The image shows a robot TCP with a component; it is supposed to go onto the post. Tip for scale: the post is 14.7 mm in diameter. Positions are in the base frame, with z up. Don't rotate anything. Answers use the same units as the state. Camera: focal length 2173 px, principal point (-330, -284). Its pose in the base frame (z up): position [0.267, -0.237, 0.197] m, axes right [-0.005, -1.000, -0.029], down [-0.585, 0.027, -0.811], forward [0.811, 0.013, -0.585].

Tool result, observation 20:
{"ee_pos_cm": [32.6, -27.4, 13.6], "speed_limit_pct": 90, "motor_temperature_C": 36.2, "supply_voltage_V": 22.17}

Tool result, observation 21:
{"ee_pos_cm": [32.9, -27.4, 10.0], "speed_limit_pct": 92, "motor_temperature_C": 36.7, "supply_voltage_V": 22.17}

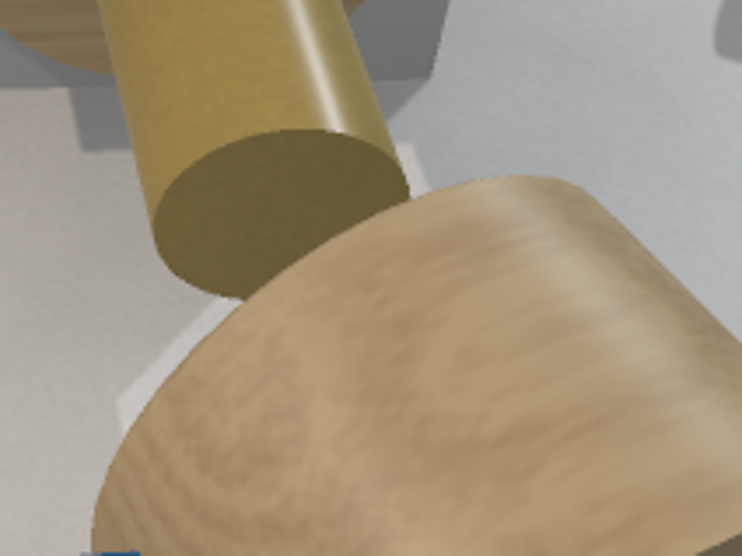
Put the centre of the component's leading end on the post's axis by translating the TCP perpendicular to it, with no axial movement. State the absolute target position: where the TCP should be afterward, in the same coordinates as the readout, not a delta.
[32.9, -27.4, 9.7]
